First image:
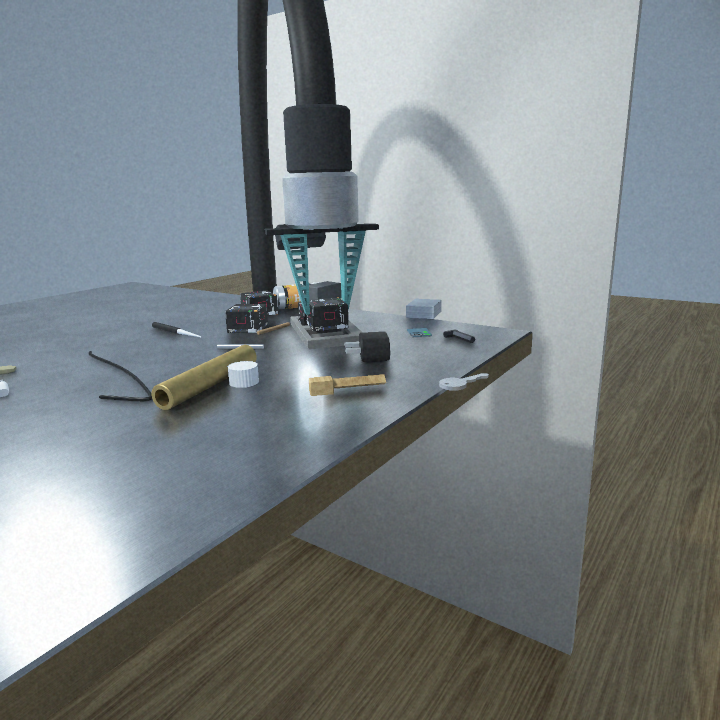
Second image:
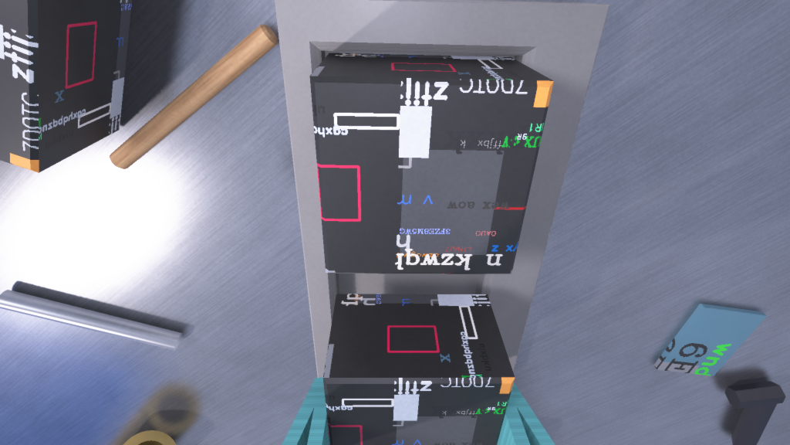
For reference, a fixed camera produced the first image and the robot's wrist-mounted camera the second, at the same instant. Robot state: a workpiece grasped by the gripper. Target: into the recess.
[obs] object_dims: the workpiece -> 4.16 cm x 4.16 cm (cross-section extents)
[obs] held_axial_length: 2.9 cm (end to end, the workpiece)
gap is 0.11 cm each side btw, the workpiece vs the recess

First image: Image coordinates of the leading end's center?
[327, 326]
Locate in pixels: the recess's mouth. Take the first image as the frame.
[327, 331]
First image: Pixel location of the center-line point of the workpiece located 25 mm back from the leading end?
[326, 305]
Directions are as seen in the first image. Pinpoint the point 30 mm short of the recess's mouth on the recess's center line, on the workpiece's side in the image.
[326, 306]
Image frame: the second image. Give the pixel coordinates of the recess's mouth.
[407, 332]
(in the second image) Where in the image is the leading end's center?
[408, 344]
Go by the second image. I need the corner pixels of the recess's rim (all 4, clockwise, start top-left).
[334, 277], [486, 278], [468, 378], [341, 378]
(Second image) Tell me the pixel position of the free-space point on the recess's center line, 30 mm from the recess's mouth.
[413, 421]
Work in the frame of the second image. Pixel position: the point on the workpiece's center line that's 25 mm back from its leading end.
[414, 422]
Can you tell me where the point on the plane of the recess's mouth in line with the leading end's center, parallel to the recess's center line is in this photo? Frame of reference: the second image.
[408, 330]
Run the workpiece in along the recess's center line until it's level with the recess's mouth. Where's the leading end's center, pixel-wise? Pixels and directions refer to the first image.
[327, 330]
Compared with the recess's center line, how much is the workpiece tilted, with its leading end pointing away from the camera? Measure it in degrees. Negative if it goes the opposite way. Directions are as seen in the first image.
0.0
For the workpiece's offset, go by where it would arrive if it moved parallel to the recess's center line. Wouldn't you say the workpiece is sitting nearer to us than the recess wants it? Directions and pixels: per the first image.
No
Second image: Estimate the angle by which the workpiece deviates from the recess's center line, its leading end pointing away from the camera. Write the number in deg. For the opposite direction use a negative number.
0.0
